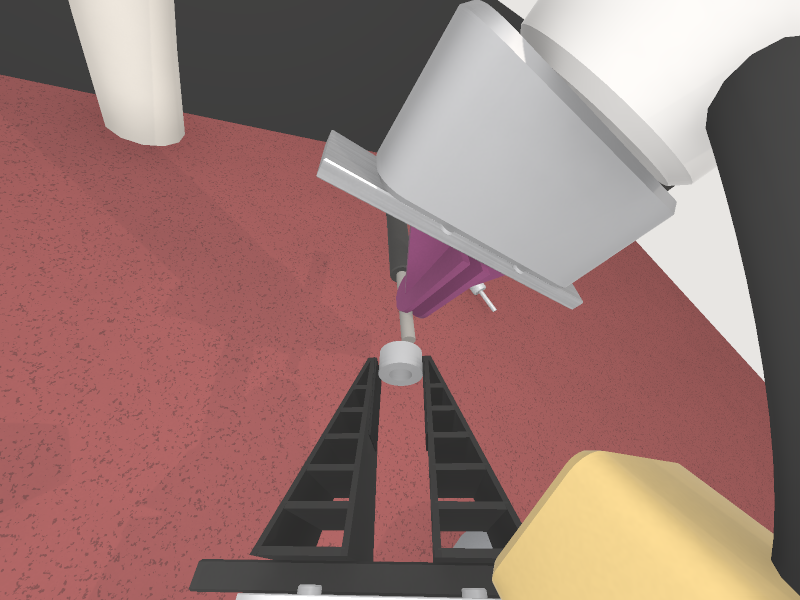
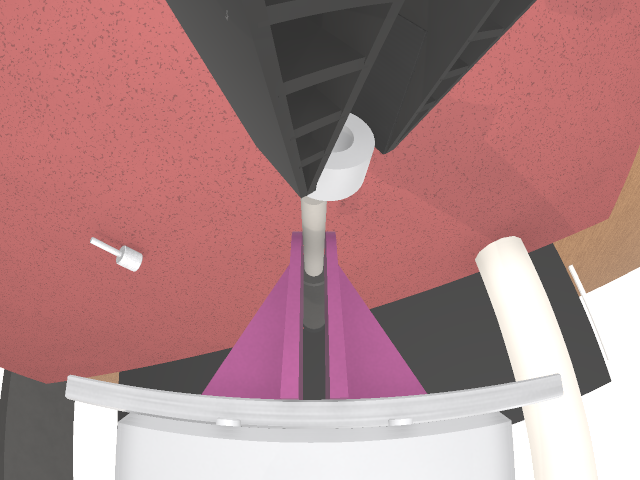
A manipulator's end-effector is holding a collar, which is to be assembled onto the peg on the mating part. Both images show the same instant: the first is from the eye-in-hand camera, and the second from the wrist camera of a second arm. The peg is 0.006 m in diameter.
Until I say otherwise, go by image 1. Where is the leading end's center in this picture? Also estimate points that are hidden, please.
(400, 352)
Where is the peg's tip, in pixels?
(408, 340)
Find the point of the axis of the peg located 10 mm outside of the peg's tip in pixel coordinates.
(410, 361)
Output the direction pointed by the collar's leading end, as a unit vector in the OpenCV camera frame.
[0.02, -0.71, 0.70]
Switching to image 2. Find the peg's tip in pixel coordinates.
(313, 193)
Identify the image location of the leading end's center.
(325, 169)
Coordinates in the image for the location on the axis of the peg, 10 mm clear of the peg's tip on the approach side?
(313, 164)
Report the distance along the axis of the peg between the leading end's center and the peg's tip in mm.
5 mm
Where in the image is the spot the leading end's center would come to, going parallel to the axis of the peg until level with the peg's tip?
(324, 183)
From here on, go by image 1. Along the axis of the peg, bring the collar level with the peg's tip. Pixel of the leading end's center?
(400, 342)
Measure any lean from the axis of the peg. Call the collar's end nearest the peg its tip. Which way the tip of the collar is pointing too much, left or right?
It points too much to the right.
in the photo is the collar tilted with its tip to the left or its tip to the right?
right
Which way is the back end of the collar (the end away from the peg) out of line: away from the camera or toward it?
Toward it
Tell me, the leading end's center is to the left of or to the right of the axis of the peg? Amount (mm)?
Left, 4 mm
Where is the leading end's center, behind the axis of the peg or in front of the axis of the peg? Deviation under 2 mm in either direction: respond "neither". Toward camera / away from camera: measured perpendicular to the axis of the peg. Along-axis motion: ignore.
neither
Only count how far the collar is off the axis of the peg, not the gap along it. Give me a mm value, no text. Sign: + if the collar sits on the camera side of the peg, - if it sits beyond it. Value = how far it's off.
-1
